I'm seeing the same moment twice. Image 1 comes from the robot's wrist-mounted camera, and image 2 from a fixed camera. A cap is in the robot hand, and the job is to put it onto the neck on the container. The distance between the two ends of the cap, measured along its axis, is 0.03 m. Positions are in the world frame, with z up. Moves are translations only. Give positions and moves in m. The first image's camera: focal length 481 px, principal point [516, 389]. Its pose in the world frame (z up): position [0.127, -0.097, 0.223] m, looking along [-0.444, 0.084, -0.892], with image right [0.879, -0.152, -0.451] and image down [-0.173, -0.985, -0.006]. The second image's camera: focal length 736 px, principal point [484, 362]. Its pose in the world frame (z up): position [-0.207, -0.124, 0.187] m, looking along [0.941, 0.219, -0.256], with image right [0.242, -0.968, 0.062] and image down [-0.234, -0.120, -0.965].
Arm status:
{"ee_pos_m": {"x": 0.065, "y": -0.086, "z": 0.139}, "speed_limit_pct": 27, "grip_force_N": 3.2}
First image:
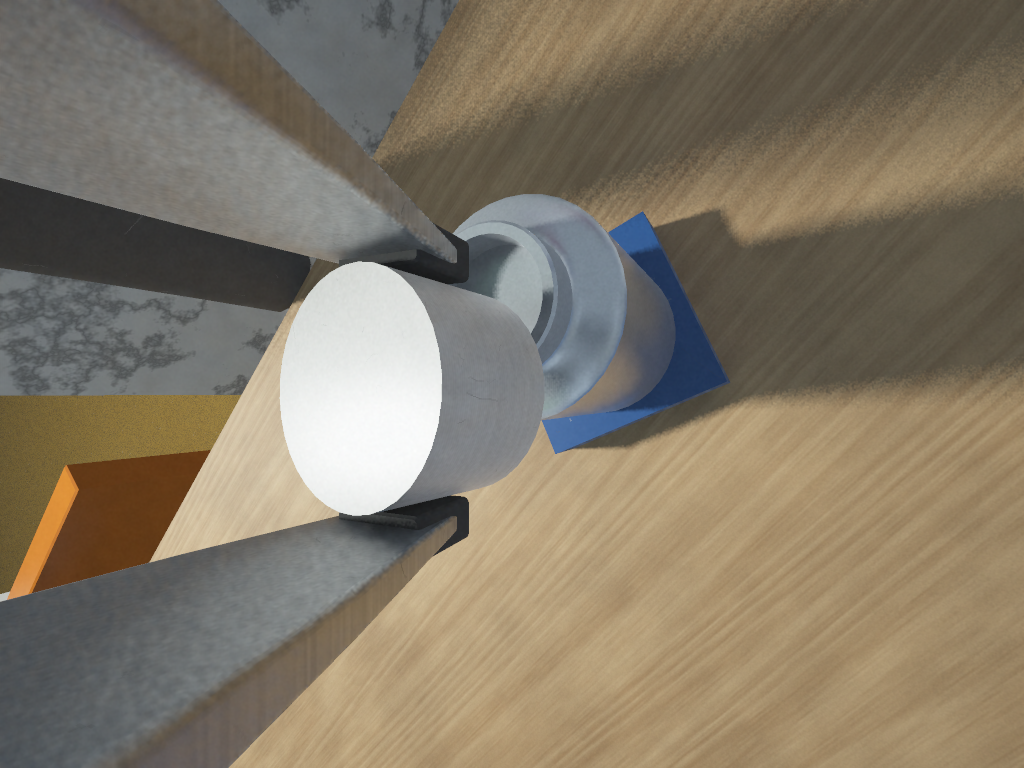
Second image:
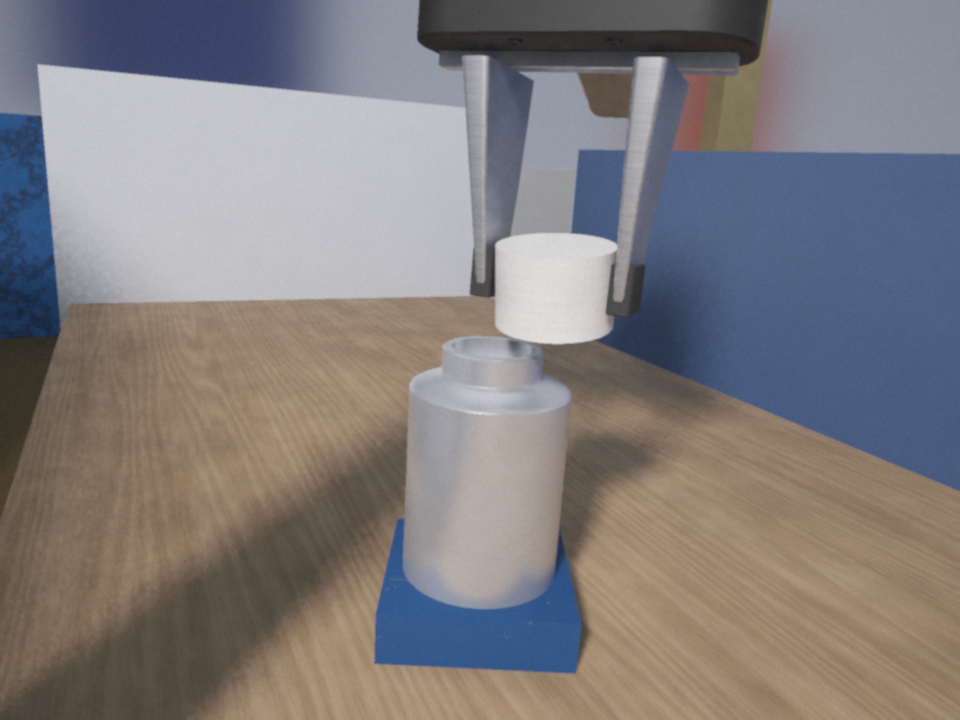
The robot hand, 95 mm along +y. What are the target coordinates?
{"x": 0.065, "y": 0.009, "z": 0.139}
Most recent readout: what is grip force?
3.2 N
